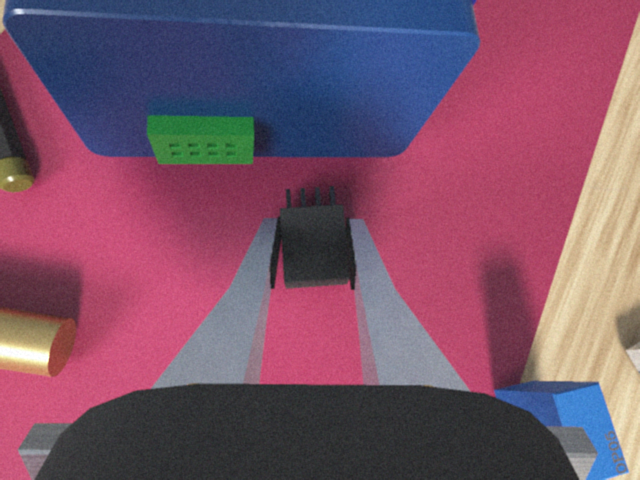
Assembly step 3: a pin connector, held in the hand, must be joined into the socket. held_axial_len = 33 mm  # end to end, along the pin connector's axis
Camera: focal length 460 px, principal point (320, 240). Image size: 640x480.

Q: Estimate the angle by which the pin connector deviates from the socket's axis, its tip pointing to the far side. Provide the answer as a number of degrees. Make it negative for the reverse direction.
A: 0

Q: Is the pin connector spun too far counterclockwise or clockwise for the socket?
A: Counterclockwise

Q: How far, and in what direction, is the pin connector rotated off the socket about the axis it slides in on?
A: 8 degrees counterclockwise

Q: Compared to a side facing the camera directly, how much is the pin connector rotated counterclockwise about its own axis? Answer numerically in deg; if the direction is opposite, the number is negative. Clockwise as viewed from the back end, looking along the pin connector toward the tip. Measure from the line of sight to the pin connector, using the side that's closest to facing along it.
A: -2

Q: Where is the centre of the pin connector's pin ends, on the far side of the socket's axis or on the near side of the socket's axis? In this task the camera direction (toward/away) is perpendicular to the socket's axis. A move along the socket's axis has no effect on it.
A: far side

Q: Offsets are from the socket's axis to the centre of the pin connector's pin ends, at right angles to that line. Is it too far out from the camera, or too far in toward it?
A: Too far out from the camera, 29.3 mm.

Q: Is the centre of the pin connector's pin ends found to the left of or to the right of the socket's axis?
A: right

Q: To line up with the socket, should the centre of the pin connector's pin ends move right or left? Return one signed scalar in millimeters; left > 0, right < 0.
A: 32.4
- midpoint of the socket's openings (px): (204, 150)
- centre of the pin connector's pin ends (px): (309, 191)
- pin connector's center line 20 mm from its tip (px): (314, 245)
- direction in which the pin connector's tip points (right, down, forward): [-0.08, -0.96, 0.27]
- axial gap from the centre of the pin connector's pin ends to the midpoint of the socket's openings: 1.6 mm
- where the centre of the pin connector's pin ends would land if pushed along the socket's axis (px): (309, 186)
